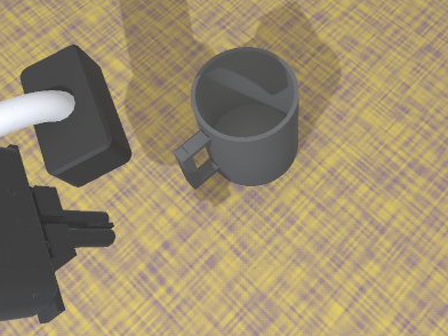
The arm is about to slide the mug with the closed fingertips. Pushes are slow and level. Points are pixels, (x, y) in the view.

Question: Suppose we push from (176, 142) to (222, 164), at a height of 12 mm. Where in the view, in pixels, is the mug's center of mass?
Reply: (244, 127)

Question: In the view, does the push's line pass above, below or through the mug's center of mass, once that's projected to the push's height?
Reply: Below it

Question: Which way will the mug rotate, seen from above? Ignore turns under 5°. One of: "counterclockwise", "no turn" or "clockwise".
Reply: counterclockwise
